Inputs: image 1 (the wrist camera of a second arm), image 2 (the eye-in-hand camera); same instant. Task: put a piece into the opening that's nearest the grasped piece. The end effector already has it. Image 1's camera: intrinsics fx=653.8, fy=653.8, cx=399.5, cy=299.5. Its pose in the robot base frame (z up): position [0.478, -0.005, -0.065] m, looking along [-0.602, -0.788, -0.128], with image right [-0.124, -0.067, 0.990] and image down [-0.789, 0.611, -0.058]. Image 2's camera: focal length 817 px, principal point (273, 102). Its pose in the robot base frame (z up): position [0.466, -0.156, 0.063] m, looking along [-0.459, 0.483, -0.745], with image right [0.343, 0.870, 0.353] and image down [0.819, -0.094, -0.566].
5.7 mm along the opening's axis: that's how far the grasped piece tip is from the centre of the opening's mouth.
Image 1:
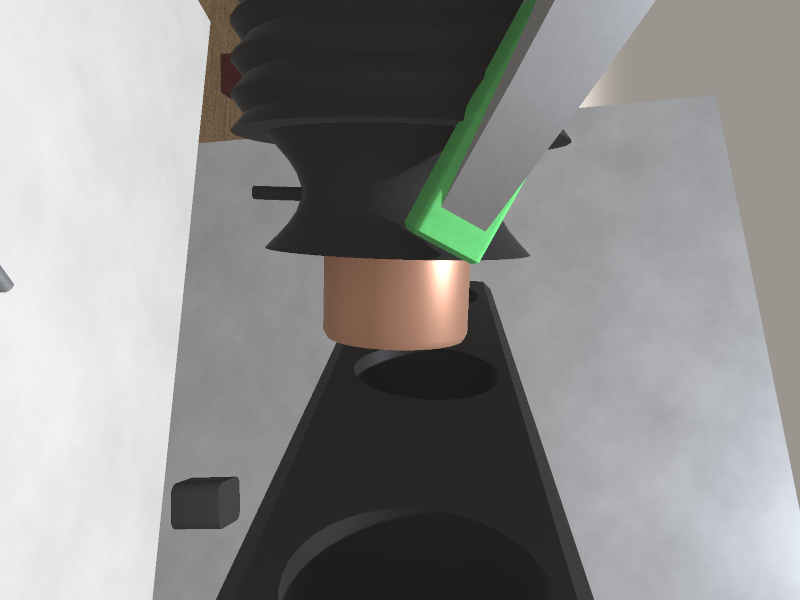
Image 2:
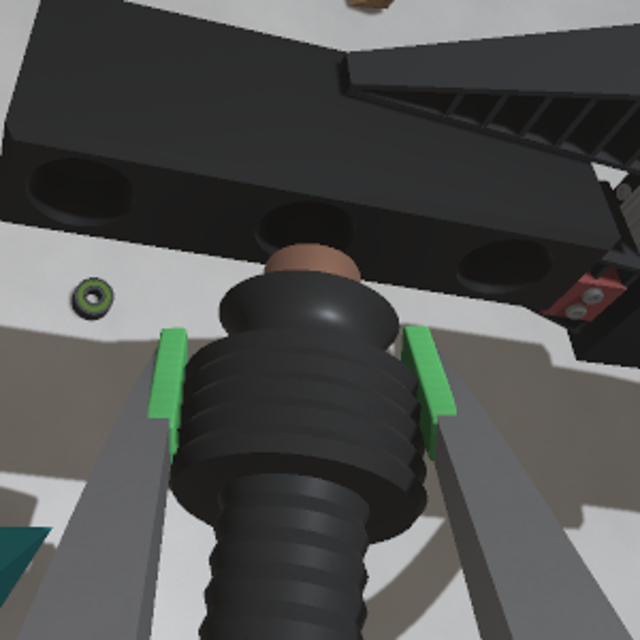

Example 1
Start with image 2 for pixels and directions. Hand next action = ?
Tilt the piece's rear end 7 degrees right, pivoting on its tip. Move the piece 0.8 mm left and 5.3 mm toward the camera. Then guide it straight in.
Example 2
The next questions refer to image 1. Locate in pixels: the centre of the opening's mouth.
(426, 370)
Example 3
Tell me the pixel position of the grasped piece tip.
(395, 335)
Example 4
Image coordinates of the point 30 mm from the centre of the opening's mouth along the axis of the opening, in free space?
(440, 154)
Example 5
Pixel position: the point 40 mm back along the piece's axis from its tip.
(404, 28)
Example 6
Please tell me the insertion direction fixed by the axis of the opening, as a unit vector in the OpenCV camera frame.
[-0.05, 0.97, 0.26]
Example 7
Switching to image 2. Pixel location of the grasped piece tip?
(312, 271)
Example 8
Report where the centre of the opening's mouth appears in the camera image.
(305, 233)
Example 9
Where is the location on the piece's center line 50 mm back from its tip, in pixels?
(290, 535)
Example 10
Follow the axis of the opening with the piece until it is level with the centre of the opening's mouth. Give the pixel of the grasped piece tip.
(310, 247)
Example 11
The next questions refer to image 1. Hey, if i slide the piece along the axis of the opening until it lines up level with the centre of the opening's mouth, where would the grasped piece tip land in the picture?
(393, 375)
